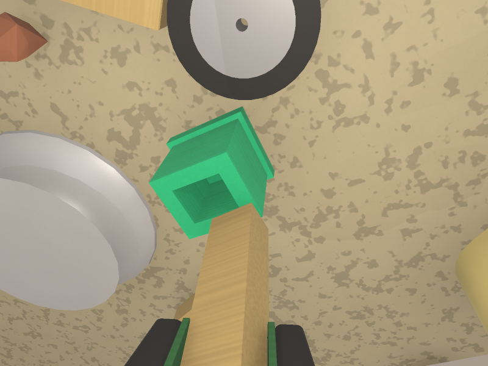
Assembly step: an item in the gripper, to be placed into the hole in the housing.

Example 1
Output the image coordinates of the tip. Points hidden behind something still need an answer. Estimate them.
(240, 222)
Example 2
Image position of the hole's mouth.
(206, 199)
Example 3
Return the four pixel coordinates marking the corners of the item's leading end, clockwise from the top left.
(213, 218), (251, 203), (266, 227), (230, 241)
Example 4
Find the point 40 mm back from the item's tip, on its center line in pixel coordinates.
(229, 325)
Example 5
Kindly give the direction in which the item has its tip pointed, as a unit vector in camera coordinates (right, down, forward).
[0.07, -0.52, 0.85]
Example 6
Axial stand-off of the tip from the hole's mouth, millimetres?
1 mm
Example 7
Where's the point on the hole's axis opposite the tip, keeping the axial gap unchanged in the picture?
(205, 202)
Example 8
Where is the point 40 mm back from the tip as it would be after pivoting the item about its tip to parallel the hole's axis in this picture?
(219, 327)
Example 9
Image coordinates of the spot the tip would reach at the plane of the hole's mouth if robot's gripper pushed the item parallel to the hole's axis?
(240, 220)
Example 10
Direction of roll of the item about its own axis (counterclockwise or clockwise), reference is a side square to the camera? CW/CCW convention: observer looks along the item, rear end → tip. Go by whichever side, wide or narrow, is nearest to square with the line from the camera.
counterclockwise
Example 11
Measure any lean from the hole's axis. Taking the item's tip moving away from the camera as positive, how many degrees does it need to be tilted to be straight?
-2.3°
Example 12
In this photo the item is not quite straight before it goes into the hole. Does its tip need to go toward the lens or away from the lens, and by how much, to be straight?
Toward the lens, 2.3°
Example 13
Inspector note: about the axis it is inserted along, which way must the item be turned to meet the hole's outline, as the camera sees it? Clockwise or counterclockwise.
clockwise
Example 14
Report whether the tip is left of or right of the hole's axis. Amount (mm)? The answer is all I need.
right, 13 mm
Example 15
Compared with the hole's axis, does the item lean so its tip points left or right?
left
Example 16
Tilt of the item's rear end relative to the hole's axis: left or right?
right
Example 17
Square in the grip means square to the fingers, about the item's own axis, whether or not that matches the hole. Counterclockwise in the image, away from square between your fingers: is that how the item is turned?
Yes
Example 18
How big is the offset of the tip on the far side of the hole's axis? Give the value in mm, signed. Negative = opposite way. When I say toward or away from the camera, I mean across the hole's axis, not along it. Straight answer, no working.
5
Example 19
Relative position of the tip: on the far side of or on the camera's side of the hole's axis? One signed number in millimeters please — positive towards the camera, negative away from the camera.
-5
